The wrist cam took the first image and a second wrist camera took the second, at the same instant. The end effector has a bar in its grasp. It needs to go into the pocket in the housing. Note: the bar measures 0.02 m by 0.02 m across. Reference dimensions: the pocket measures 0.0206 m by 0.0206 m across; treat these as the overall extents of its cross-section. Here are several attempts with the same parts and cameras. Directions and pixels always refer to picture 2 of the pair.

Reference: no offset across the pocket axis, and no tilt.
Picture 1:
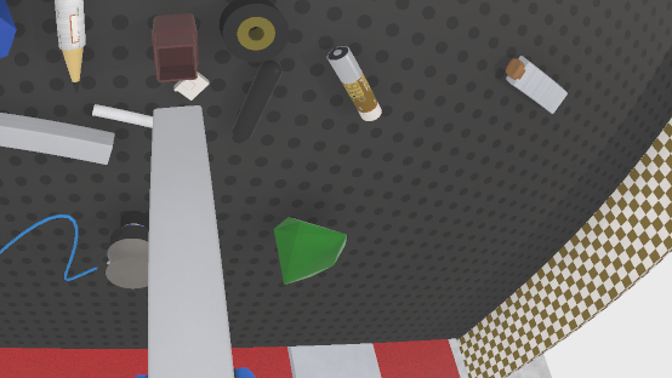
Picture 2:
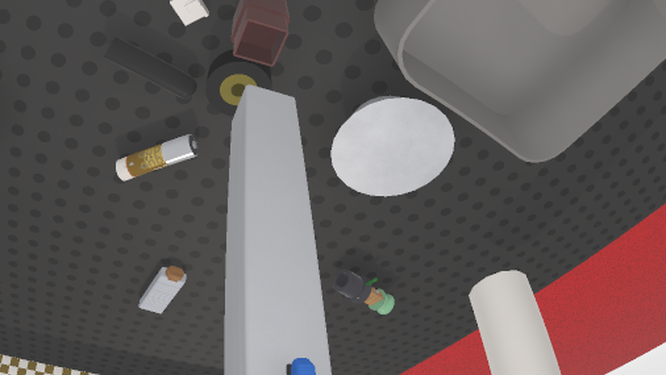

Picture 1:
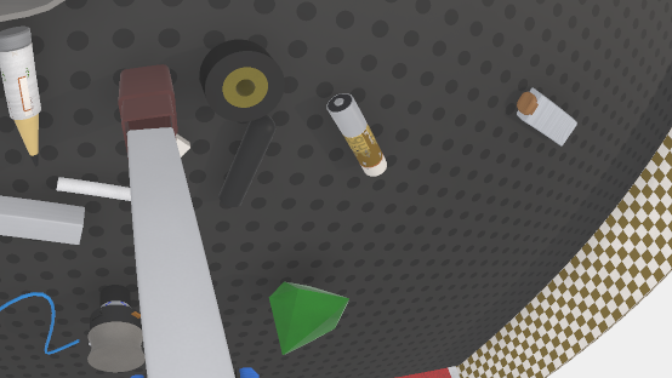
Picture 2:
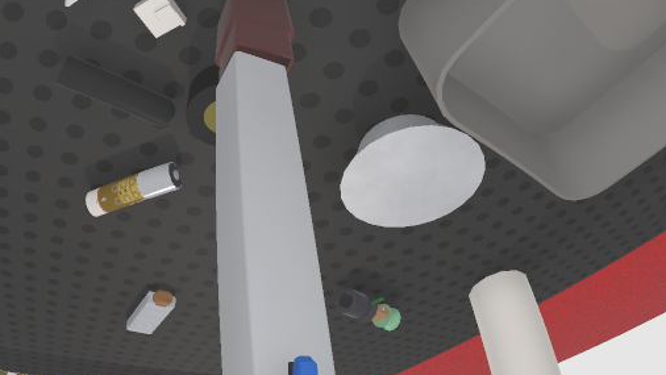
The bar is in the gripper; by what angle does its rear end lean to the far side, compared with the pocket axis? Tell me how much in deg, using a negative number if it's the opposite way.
3
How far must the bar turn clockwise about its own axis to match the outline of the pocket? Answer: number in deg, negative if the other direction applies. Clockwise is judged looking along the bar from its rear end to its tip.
-5
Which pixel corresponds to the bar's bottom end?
[250, 78]
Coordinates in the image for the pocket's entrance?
[255, 73]
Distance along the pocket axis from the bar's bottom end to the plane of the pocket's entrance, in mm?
5 mm

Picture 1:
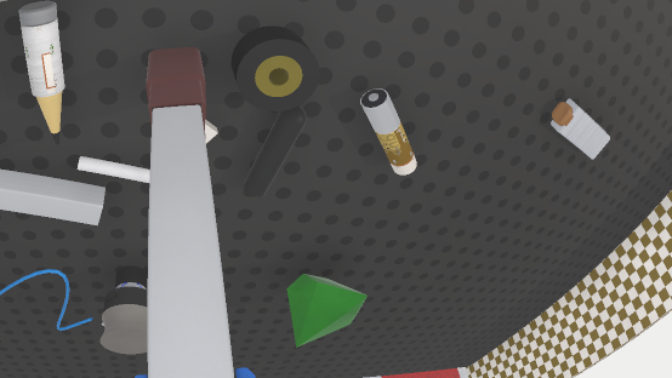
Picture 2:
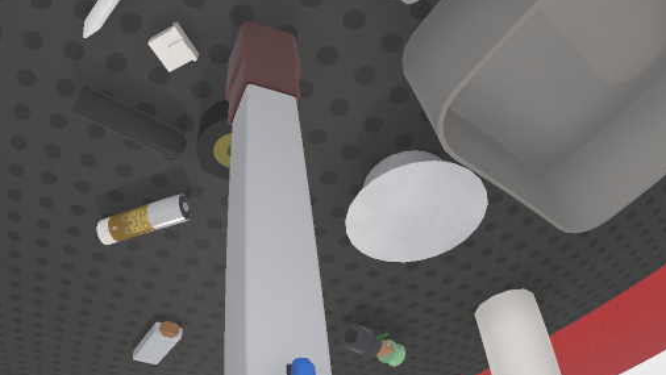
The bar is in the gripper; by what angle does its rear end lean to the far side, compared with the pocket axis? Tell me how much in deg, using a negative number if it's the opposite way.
0
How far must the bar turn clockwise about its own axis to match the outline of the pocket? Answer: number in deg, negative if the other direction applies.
0
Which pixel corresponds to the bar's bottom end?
[263, 110]
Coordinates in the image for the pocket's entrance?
[263, 108]
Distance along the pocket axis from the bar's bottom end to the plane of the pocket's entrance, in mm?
1 mm

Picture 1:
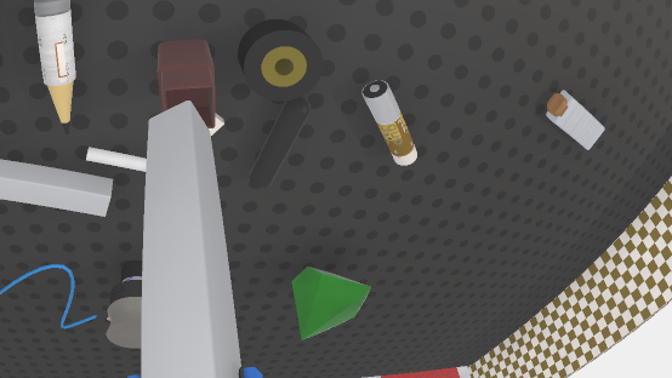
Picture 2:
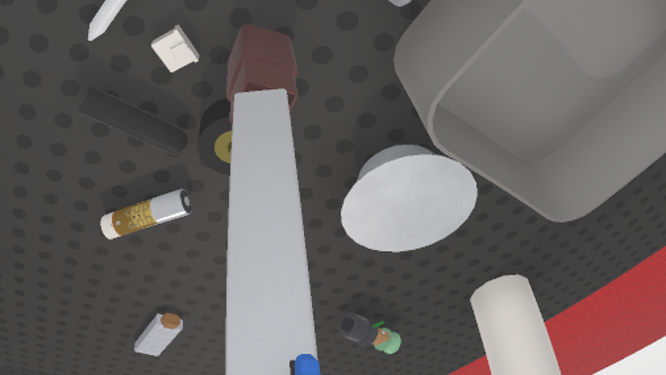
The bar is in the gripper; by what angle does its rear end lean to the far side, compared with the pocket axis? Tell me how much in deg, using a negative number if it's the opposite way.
-1
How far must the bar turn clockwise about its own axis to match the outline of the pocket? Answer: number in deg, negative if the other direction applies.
25
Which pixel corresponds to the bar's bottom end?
[262, 112]
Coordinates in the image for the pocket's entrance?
[263, 108]
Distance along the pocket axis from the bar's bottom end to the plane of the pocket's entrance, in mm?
11 mm
